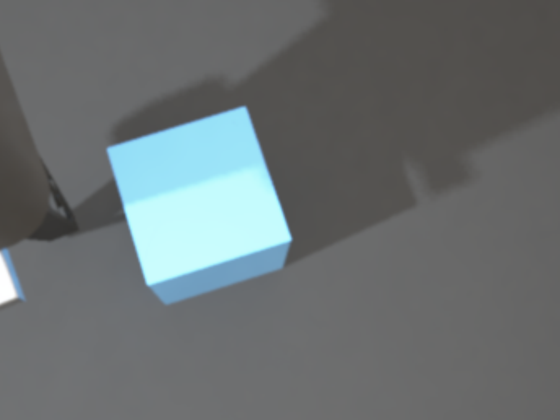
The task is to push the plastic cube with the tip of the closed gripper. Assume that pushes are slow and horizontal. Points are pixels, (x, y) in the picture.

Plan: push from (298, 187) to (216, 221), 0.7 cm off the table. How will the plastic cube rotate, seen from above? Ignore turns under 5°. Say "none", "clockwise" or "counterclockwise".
none
